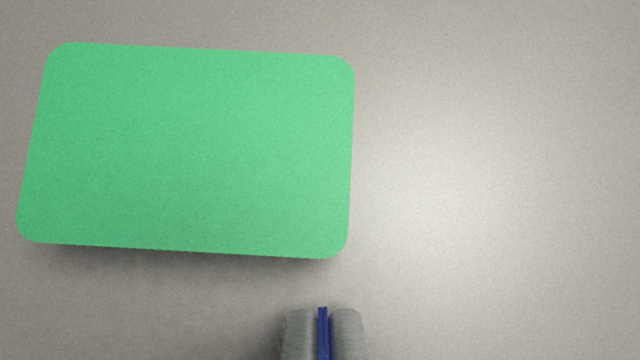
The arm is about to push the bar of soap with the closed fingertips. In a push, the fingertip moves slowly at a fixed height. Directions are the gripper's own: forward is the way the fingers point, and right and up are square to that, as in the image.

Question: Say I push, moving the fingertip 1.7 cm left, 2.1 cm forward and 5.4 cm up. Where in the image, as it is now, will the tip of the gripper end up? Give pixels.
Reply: (268, 143)

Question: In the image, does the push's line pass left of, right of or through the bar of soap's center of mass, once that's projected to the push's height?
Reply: Right of it

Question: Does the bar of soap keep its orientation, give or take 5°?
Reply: No

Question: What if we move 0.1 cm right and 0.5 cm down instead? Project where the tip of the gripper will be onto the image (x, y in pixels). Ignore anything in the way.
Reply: (326, 334)

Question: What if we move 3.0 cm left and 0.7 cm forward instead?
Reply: (232, 310)
